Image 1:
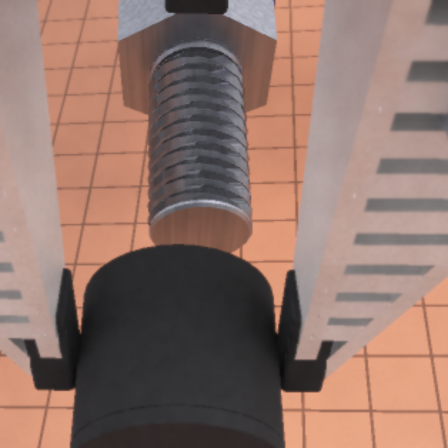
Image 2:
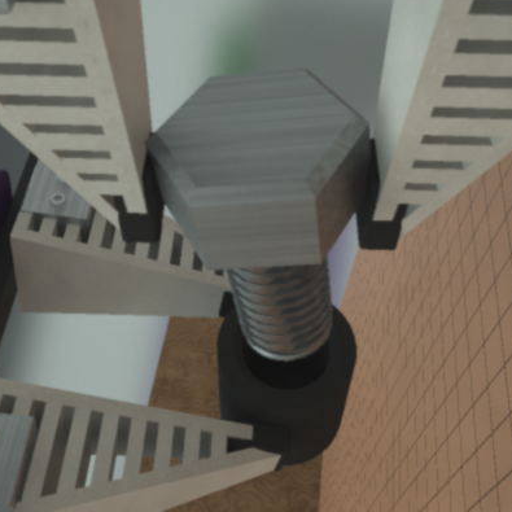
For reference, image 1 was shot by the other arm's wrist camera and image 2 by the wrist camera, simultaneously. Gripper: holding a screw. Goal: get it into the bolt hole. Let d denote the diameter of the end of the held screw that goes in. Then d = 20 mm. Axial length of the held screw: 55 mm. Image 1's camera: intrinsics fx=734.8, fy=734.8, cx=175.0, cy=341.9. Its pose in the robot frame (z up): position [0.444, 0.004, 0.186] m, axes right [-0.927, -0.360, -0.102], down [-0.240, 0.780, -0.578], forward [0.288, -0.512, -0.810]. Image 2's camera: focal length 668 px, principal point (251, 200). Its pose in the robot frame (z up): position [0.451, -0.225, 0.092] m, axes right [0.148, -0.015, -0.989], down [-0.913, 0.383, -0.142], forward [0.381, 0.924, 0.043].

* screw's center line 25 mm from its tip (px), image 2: (274, 247)
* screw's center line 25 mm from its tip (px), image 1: (197, 127)
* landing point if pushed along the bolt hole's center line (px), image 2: (283, 359)

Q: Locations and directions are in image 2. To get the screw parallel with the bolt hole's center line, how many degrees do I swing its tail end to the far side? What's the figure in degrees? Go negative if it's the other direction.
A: 0

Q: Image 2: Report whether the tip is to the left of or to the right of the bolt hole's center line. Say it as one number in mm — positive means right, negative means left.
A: 0
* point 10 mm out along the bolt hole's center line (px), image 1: (178, 260)
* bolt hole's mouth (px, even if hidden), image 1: (178, 305)
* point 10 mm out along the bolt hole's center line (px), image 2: (288, 321)
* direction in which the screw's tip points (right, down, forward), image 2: [0.13, 0.69, 0.71]
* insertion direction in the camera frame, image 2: [-0.01, 0.68, 0.73]
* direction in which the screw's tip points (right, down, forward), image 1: [0.01, 0.91, -0.41]
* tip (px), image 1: (200, 234)

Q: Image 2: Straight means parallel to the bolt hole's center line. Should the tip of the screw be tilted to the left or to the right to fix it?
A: The tip should be tilted to the left.
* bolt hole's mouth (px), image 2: (286, 344)
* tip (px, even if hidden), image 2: (287, 322)

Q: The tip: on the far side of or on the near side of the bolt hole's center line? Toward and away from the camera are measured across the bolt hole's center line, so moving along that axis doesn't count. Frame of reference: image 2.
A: near side

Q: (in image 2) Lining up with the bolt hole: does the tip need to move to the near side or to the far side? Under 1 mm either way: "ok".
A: far side
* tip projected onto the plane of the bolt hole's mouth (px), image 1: (201, 303)
